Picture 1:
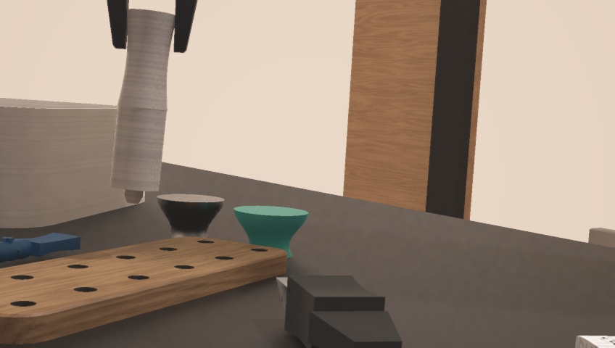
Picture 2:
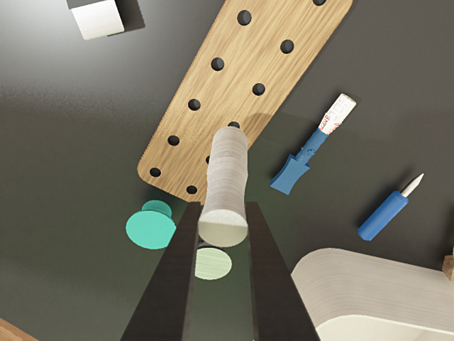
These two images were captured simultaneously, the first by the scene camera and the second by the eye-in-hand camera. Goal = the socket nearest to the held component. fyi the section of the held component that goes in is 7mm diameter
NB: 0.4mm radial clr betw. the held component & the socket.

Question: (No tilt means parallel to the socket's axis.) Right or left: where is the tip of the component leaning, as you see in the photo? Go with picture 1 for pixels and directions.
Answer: left
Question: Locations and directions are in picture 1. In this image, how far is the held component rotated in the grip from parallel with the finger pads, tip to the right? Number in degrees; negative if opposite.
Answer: -3
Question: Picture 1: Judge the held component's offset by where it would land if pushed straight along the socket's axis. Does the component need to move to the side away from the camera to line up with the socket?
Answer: Yes
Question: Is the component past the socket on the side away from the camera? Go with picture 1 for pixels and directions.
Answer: No
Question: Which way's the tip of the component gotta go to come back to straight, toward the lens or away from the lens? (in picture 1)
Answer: Away
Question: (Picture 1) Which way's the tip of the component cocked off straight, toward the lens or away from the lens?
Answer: Toward
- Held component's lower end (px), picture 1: (132, 202)
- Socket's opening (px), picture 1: (126, 257)
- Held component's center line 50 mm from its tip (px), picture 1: (145, 75)
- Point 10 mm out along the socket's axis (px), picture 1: (127, 232)
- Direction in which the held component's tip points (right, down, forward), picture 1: [-0.11, 0.99, 0.05]
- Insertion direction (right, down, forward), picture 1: [-0.06, 0.99, 0.09]
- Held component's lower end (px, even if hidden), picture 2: (230, 136)
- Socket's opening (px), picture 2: (233, 127)
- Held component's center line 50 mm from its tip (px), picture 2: (225, 190)
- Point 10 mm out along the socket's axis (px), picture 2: (233, 133)
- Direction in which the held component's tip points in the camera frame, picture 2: [0.05, -0.55, 0.83]
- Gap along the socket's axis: 22 mm
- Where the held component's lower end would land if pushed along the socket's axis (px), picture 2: (230, 121)
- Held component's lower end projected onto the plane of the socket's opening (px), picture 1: (130, 259)
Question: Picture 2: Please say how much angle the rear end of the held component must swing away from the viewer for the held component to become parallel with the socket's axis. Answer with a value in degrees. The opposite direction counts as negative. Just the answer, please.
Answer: -2
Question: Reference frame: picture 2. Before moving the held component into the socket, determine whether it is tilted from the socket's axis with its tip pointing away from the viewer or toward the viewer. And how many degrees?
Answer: Toward, 2°
